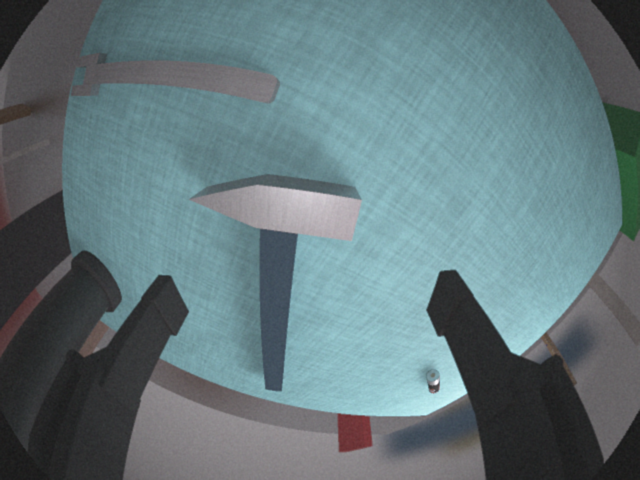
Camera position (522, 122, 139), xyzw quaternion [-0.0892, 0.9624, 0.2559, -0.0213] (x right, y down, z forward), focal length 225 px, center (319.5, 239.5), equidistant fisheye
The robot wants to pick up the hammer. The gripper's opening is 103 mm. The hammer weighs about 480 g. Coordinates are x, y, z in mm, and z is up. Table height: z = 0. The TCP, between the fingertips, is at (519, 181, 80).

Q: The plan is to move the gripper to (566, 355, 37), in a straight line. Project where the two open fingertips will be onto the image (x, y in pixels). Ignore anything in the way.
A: (198, 366) and (286, 377)

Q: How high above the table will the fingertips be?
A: 37 mm

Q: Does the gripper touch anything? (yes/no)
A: no
